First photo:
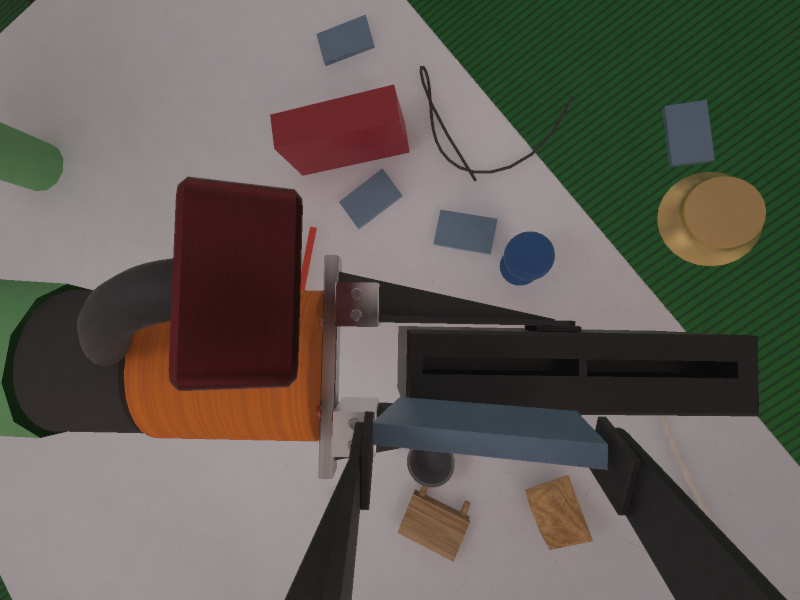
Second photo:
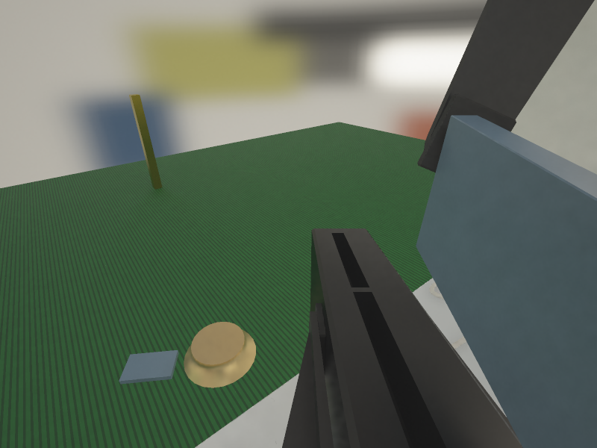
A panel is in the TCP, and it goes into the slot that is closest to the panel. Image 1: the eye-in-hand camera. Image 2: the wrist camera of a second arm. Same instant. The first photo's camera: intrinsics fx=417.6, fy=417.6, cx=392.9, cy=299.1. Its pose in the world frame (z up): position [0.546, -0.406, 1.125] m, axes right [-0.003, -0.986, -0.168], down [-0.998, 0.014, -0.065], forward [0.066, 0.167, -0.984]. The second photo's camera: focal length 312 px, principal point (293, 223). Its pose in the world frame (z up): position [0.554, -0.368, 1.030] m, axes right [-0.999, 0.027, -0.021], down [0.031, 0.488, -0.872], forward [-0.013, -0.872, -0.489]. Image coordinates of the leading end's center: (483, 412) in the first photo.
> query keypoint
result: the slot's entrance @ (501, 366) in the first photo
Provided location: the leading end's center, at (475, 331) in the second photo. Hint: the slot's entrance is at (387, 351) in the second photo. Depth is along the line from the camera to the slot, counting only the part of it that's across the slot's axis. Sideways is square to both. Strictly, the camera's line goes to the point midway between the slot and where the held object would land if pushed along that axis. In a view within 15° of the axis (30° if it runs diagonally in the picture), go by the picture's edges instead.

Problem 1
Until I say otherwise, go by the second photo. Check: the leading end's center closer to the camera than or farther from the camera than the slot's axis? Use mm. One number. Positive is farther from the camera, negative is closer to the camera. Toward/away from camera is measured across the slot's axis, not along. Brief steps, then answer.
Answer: The second photo: leading end at (475, 331), slot at (387, 351)
The first photo: leading end at (483, 412), slot at (501, 366)
Let g be the gap along the axis, d the offset away from the second photo's camera, and s the offset to the right in the second photo
s ≈ 17.1 mm
In the second photo it looks 7.5 mm out along the axis: 0.79 g + 0.6 d - 0.08 s = 7.5
In the first photo it looks -0.1 mm out along the axis: 0.31 g + 0.94 d - 0.11 s = -0.1
Solving: g = 13.1 mm, d = -2.4 mm
So: -2.4
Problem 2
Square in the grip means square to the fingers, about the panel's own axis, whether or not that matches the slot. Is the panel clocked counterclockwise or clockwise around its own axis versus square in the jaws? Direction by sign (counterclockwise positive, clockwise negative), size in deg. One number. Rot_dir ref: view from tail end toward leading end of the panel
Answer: -1
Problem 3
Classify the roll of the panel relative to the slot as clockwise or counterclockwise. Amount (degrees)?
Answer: 1° clockwise
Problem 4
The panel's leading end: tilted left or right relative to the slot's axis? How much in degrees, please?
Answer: 7° left
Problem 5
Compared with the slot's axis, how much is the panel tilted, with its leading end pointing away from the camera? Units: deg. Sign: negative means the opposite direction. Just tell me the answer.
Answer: 13
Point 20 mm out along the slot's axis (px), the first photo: (520, 373)
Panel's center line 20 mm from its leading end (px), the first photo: (483, 427)
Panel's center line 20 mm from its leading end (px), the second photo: (512, 254)
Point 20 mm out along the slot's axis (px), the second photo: (395, 278)
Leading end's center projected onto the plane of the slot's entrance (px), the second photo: (465, 382)
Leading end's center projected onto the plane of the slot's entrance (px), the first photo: (474, 404)
